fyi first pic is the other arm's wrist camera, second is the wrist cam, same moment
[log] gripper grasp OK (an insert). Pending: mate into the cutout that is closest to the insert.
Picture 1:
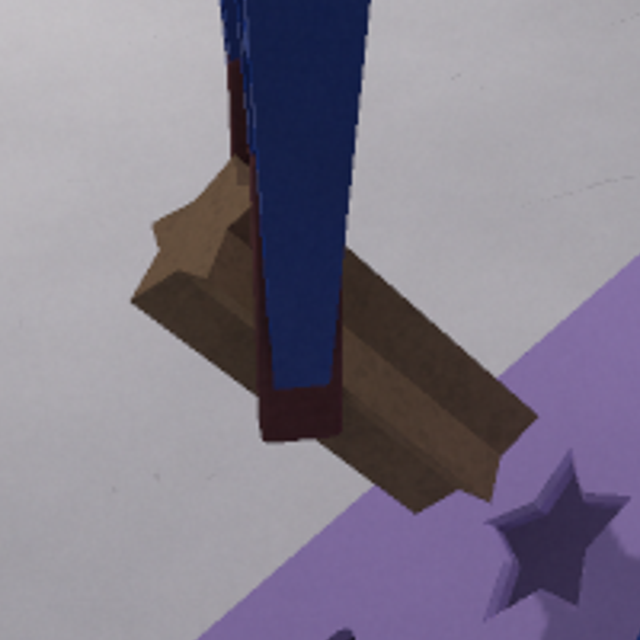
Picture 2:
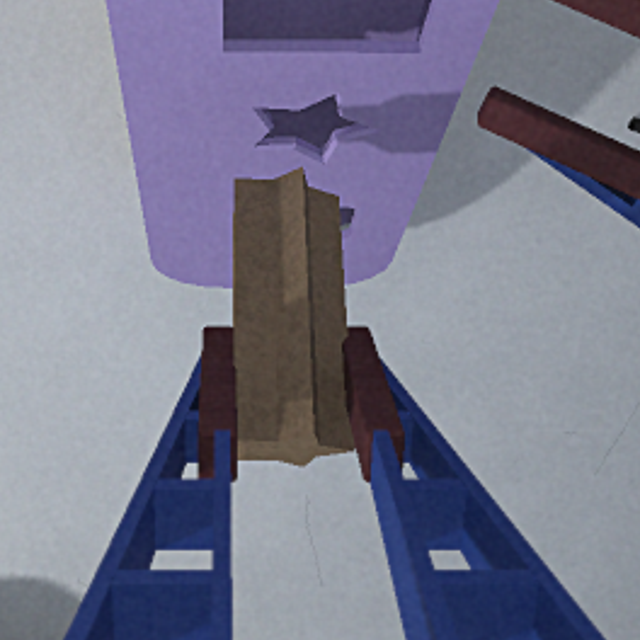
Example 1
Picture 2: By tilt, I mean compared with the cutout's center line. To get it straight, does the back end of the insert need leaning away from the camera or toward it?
Away from the camera

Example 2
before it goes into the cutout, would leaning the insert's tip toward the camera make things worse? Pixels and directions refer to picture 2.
no

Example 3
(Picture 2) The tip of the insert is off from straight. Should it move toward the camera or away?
toward

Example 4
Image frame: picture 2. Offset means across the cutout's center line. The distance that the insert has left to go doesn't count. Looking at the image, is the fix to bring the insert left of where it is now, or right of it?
The fix is to bring it right.

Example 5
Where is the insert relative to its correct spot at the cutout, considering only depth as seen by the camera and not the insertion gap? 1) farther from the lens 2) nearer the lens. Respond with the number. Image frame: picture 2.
2

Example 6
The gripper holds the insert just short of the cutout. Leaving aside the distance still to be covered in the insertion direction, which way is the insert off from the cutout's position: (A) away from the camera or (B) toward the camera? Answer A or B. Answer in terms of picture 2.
B

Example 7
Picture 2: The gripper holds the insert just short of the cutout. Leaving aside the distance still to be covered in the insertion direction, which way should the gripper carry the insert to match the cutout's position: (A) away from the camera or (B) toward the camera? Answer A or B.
A
